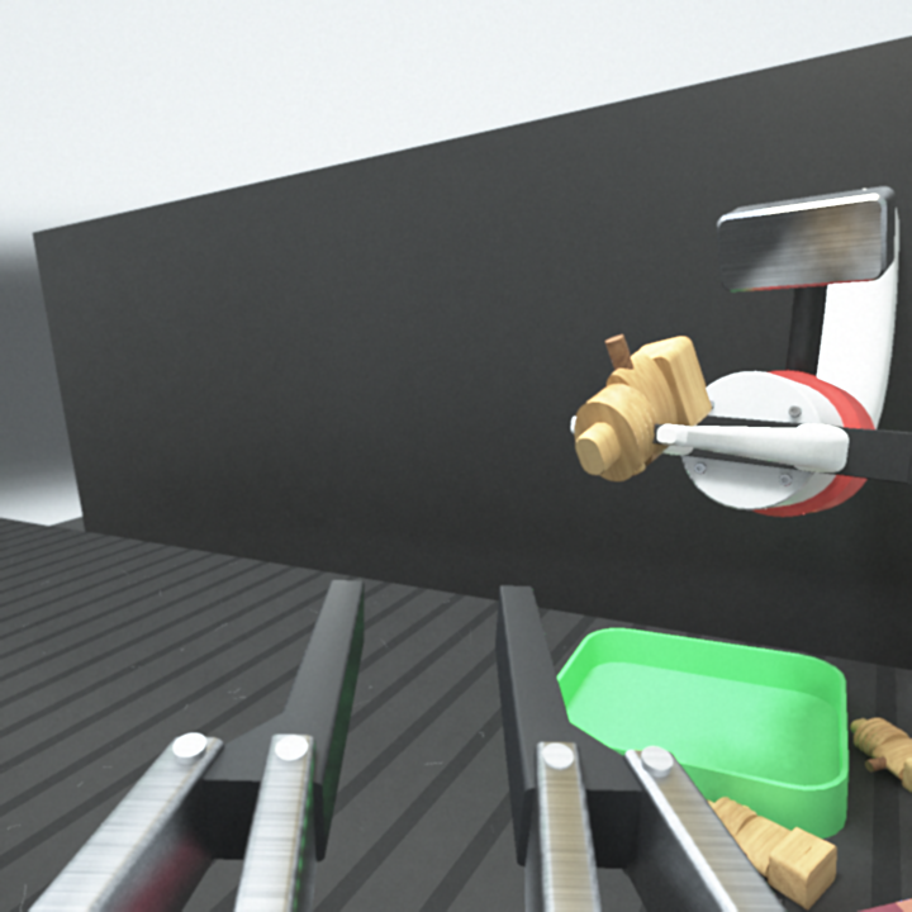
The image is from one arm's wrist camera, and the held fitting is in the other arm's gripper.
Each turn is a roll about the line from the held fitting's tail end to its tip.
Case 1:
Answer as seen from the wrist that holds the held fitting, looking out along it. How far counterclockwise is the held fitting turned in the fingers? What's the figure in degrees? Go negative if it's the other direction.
-15
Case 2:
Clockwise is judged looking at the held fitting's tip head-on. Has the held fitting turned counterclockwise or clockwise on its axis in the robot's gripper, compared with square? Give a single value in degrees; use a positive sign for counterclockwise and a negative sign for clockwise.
+15
